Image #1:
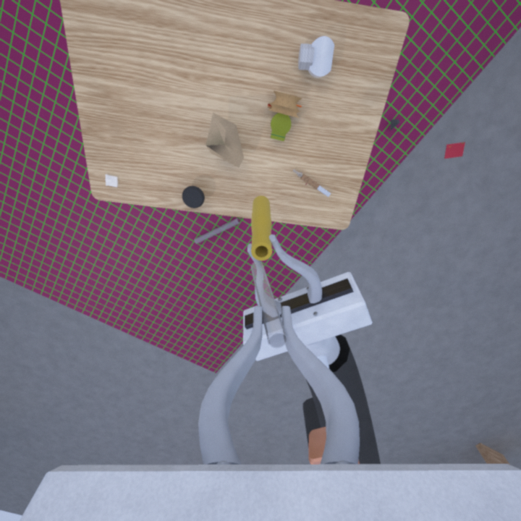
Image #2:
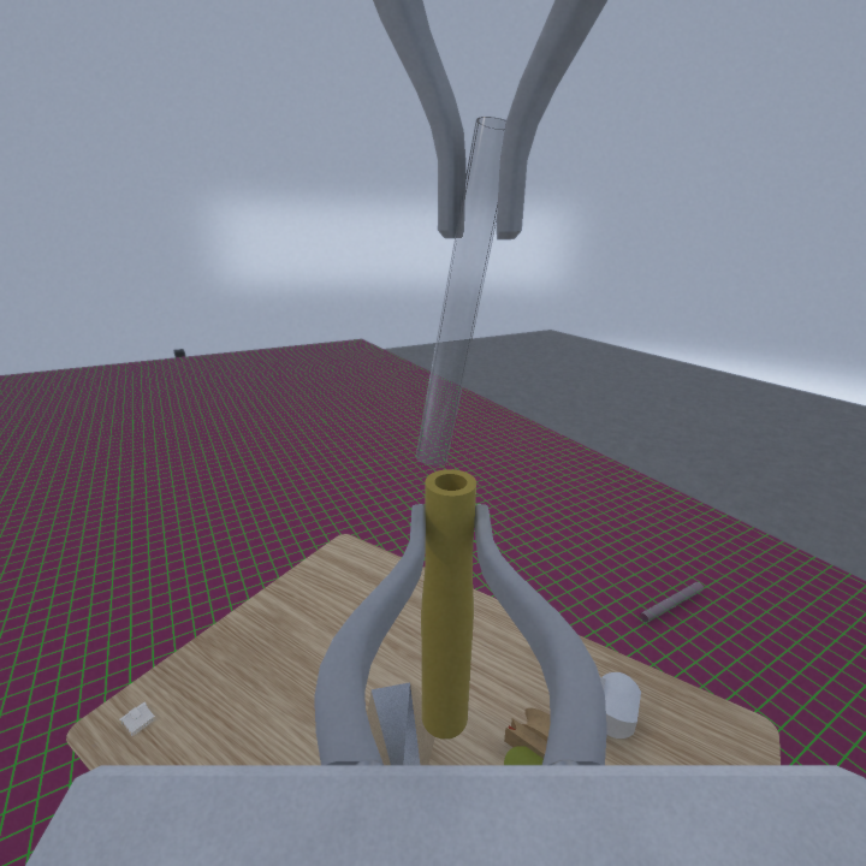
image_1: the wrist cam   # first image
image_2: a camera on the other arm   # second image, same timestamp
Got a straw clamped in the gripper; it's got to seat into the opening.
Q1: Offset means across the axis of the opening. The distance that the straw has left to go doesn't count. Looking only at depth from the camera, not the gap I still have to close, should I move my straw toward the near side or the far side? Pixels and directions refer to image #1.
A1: Toward the near side.
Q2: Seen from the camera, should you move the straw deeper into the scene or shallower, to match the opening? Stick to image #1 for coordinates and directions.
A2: Shallower
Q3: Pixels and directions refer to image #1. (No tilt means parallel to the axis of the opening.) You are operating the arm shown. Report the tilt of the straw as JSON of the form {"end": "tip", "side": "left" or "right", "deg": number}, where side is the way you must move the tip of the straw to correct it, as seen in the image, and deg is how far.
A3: {"end": "tip", "side": "right", "deg": 7}
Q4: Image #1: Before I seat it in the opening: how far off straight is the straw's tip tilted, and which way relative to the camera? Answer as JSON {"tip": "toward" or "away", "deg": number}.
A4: {"tip": "away", "deg": 8}
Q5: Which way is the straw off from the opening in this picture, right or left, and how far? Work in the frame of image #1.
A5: Left, 3.5 mm
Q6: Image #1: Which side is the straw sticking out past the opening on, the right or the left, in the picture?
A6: left
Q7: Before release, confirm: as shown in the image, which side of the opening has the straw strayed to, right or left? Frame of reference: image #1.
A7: Left
